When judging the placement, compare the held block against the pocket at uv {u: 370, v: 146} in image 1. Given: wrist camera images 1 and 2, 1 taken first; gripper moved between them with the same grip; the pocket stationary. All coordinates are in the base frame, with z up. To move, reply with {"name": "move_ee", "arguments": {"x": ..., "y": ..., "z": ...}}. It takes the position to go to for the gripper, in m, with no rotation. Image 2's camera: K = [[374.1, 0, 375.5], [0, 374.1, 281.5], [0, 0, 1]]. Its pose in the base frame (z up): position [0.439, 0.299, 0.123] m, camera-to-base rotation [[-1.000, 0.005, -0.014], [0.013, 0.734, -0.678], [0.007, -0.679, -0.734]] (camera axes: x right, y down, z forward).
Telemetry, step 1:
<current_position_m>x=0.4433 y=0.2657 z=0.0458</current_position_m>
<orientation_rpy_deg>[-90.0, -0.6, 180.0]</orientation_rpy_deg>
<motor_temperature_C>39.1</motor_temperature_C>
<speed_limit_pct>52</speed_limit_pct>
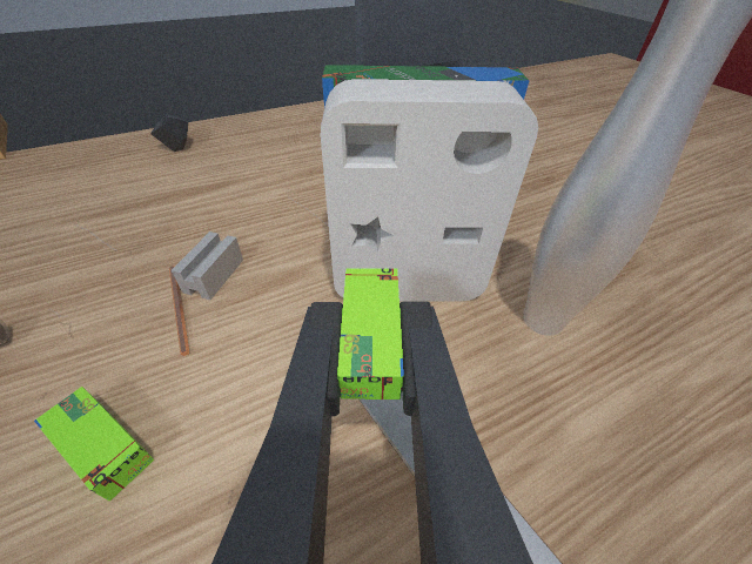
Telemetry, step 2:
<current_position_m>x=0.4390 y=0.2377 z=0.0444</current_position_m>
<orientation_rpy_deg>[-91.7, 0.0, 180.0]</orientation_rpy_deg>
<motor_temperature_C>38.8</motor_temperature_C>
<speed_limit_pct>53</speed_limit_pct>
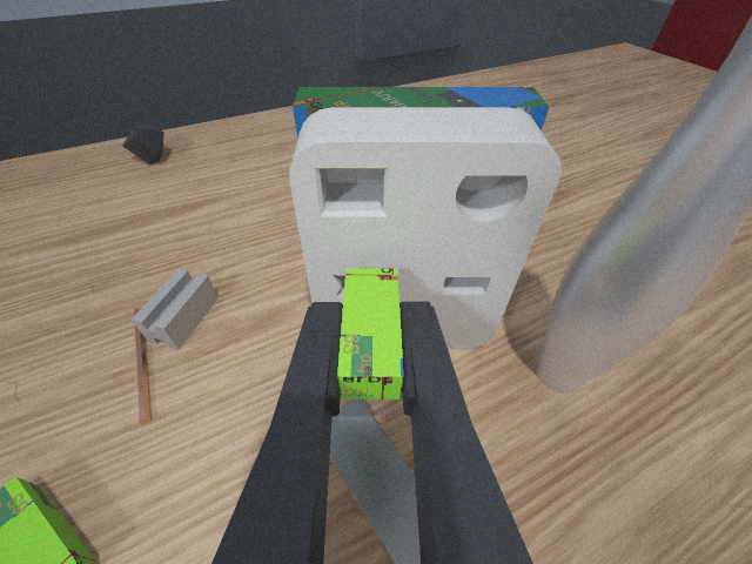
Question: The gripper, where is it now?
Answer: x=0.4390 y=0.2377 z=0.0444

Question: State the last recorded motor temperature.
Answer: 38.8 C

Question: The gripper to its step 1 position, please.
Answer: {"name": "move_ee", "arguments": {"x": 0.4433, "y": 0.2657, "z": 0.0458}}
